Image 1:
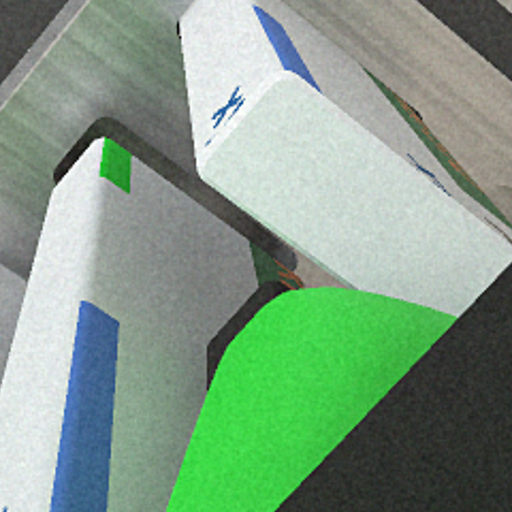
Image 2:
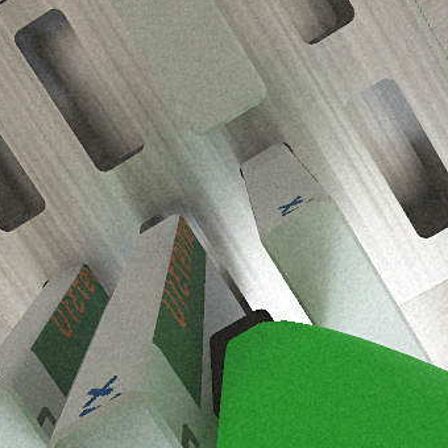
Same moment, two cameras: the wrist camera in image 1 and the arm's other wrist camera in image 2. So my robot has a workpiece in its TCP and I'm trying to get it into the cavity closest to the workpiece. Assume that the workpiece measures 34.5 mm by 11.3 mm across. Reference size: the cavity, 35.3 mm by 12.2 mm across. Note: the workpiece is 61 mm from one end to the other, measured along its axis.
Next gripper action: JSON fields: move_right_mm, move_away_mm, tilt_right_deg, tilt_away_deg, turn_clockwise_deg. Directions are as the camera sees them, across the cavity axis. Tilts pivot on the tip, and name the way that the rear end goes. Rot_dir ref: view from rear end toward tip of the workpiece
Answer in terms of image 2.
{"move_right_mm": 0.1, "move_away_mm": 0.0, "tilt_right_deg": 0, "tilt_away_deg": 0, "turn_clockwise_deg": 0}

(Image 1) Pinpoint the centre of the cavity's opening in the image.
[178, 219]

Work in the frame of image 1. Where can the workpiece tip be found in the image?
[180, 240]

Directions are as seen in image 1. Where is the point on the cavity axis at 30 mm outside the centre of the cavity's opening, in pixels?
[187, 354]

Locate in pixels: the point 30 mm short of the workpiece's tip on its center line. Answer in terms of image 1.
[190, 392]

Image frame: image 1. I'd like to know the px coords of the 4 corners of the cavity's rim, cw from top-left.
[103, 110], [304, 259], [248, 321], [46, 178]

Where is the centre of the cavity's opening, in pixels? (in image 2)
[201, 279]

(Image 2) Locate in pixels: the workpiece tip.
[200, 291]

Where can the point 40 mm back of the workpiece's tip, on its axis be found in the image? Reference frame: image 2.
[193, 415]

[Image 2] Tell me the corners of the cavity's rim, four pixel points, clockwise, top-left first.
[135, 227], [182, 199], [265, 330], [219, 356]

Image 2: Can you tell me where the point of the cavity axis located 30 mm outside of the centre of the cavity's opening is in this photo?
[197, 352]

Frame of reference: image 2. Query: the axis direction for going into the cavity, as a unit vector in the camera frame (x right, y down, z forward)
[0.02, -0.13, 0.99]

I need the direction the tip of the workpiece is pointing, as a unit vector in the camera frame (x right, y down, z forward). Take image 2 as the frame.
[0.02, -0.13, 0.99]

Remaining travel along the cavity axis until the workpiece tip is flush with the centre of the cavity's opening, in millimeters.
6 mm

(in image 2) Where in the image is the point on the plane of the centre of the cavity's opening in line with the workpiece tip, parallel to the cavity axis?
[200, 279]

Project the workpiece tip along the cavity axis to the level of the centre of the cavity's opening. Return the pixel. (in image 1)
[179, 219]
